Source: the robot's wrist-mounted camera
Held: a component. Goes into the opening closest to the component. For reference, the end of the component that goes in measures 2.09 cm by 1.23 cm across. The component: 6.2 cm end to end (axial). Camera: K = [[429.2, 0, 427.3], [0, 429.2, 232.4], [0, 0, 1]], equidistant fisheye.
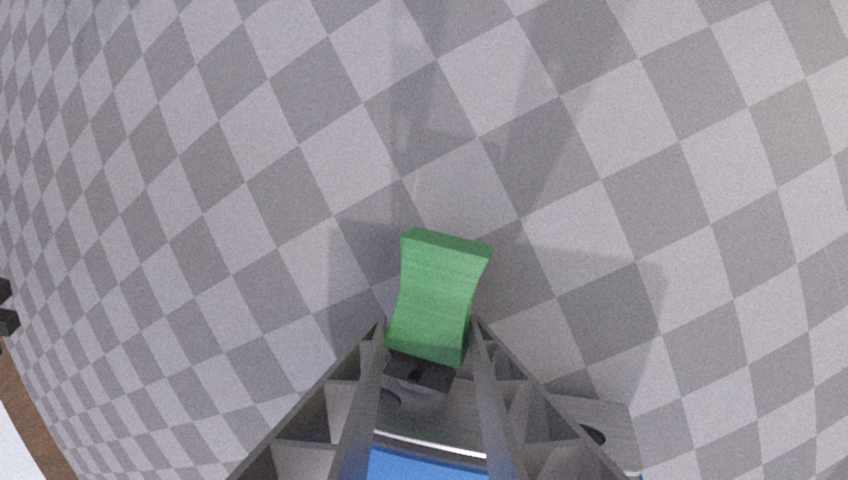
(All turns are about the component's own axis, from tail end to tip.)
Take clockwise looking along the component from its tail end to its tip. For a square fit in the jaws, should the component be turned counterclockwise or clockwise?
counterclockwise
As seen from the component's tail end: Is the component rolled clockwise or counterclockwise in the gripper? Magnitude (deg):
14° clockwise
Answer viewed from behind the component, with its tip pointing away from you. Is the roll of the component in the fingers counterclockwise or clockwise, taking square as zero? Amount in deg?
14° clockwise
